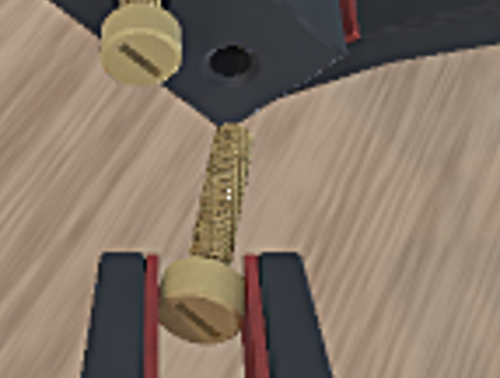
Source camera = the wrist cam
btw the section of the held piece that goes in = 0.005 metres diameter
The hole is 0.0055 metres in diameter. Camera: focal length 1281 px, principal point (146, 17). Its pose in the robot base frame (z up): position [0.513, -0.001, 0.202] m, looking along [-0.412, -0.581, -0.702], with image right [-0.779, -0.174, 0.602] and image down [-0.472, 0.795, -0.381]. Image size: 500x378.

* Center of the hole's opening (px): (230, 67)
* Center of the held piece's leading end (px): (234, 136)
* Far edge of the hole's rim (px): (231, 82)
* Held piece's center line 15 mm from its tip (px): (215, 231)
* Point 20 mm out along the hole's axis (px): (238, 184)
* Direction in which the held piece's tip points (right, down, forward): [0.19, -0.65, 0.73]
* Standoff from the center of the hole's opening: 1.22 cm
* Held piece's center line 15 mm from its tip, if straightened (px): (240, 233)
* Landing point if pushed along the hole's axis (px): (229, 67)
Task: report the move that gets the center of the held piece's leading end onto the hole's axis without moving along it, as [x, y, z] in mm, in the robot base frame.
[0.0, 0.0, 0.2]
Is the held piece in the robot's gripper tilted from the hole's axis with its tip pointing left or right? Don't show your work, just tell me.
Right
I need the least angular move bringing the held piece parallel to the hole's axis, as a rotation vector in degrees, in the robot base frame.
[7, -2, 8]
